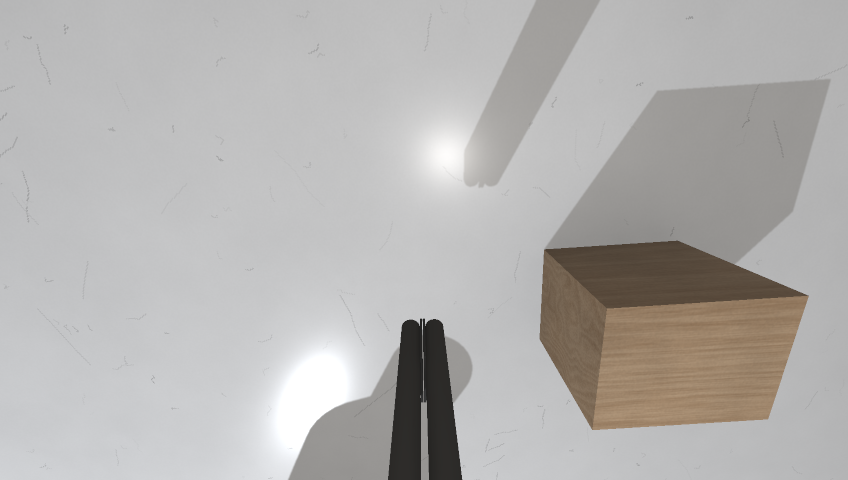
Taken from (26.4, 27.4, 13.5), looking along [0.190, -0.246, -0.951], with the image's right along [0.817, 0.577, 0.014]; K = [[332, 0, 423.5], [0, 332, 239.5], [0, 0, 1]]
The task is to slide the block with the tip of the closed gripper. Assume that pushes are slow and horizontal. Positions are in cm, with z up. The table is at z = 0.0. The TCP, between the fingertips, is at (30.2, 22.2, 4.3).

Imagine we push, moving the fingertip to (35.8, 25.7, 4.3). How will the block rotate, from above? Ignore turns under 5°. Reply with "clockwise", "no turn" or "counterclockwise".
no turn
